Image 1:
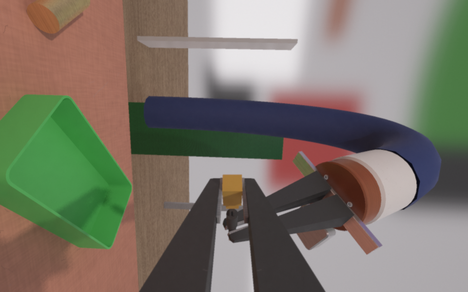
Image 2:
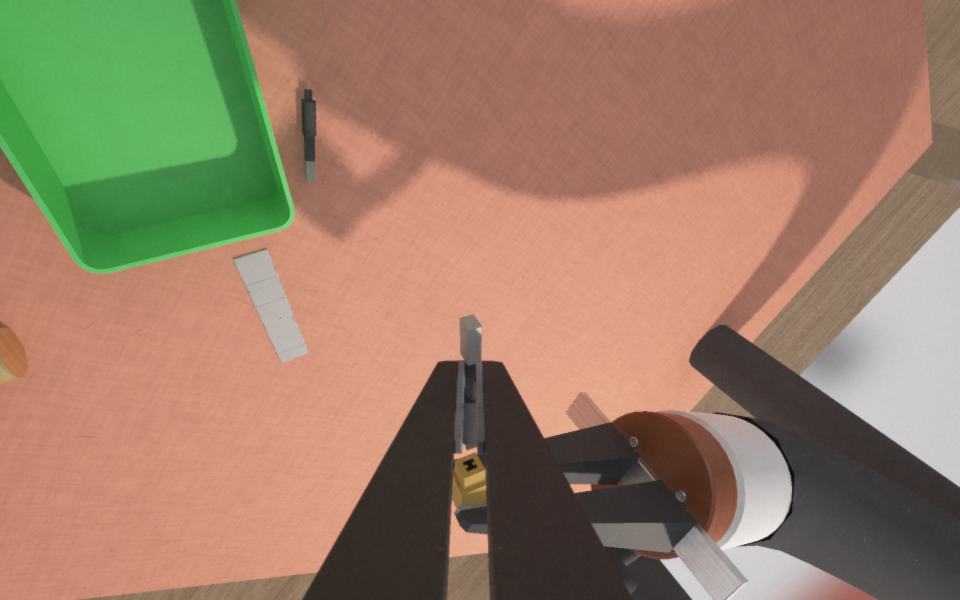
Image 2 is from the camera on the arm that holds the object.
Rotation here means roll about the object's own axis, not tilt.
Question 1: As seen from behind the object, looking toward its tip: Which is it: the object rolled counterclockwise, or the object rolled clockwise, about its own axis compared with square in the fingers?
Counterclockwise

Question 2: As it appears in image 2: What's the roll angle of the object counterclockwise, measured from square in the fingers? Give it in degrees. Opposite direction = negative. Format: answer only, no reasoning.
25

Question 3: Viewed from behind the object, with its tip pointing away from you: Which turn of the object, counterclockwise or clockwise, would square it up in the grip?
Clockwise

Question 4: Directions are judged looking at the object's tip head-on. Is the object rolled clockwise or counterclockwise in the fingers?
Clockwise
